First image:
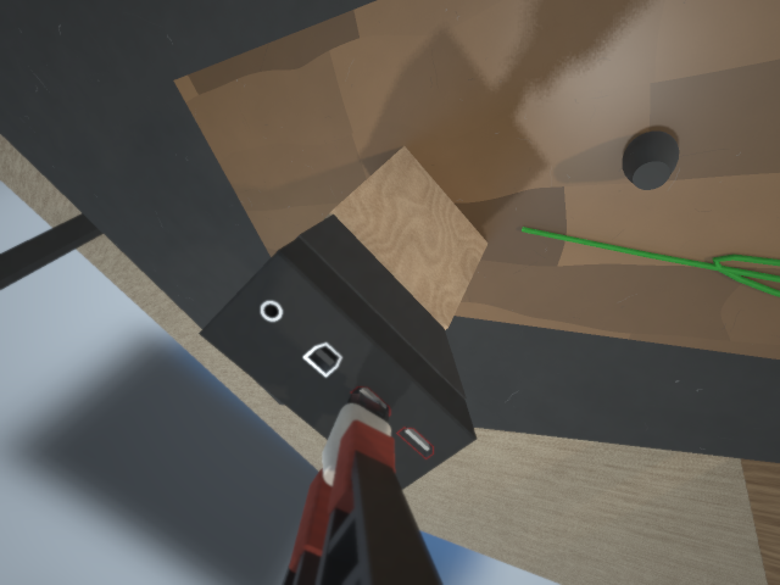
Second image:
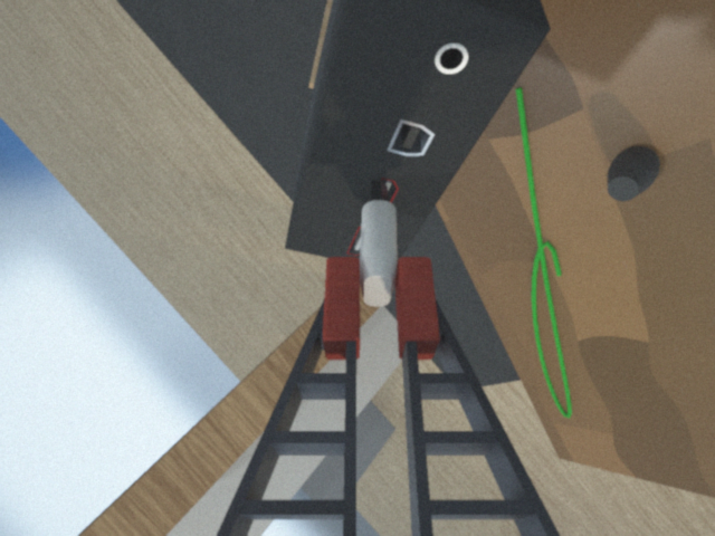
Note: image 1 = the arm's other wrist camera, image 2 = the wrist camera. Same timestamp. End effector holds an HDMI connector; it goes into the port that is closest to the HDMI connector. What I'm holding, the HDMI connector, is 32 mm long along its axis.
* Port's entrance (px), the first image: (373,402)
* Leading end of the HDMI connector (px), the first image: (370,405)
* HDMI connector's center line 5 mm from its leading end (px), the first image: (367,414)
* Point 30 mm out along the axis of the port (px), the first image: (365,478)
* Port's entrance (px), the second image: (382,198)
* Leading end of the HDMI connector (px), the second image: (378,199)
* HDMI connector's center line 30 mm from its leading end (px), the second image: (377,284)
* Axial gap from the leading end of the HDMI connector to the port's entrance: 1.0 mm
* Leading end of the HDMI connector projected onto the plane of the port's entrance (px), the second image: (378,197)
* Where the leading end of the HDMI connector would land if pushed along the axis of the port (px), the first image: (370,403)
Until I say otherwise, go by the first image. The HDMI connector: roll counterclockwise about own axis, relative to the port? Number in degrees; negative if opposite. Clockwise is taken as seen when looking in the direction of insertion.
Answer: 15.8
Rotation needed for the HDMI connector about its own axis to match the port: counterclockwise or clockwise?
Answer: Clockwise
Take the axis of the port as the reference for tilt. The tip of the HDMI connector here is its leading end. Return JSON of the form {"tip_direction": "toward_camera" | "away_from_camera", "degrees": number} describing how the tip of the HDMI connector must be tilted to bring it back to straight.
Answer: {"tip_direction": "toward_camera", "degrees": 3.8}
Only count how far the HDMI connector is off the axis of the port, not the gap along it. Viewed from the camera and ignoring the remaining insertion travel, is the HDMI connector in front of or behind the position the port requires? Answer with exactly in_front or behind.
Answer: behind
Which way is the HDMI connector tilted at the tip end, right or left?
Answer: Right
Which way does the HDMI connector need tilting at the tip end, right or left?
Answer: Left
